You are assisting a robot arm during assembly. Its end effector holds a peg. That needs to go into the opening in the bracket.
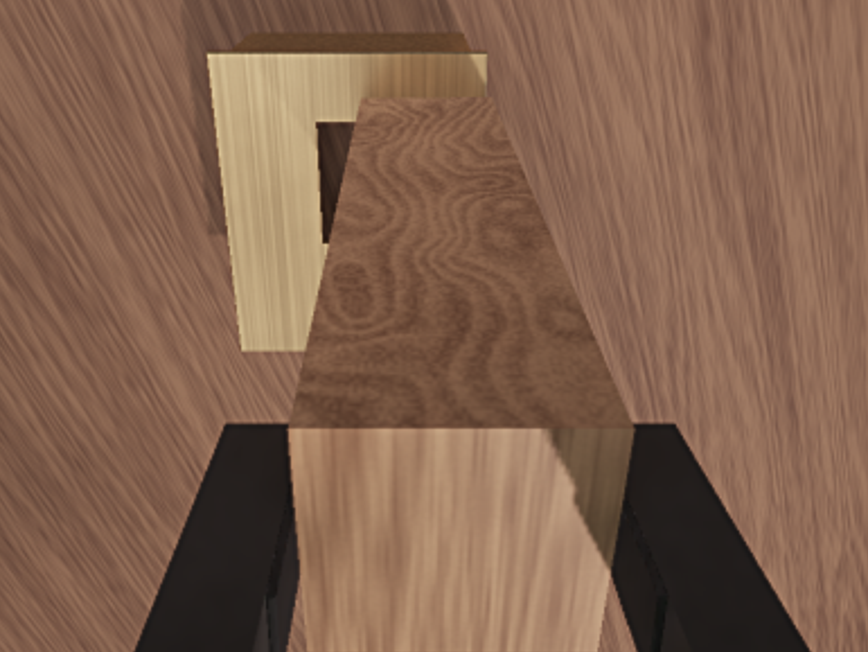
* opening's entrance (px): [385, 185]
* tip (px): [425, 158]
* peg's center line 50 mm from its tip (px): [432, 246]
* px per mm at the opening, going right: 3.4
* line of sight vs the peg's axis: 22 degrees
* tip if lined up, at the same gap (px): [385, 185]
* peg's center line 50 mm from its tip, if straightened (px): [432, 247]
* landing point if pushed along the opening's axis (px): [425, 157]

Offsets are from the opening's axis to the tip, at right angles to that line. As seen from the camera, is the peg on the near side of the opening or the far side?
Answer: near

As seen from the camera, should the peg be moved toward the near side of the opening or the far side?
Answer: far

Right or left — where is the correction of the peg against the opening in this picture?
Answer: Left

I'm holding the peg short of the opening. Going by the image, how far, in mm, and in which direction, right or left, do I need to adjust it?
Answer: 11.4 mm, left

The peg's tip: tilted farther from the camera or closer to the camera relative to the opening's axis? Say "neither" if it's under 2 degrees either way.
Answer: neither

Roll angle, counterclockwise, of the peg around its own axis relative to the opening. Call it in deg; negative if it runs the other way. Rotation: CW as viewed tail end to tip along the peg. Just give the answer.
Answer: 0

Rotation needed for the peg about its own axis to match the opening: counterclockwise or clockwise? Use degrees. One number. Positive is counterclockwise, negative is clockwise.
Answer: 0
